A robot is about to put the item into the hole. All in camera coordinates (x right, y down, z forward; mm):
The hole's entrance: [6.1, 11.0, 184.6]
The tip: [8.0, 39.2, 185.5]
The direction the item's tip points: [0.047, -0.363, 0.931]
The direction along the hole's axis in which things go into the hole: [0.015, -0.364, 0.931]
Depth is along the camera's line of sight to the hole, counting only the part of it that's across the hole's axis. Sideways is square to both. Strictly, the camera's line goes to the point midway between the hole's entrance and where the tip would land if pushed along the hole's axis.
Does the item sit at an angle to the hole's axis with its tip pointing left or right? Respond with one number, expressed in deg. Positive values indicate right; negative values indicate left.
2
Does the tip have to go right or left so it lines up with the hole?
Left
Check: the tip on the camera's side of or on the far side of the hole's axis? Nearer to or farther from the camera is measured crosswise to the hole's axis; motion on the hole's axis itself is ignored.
Far side
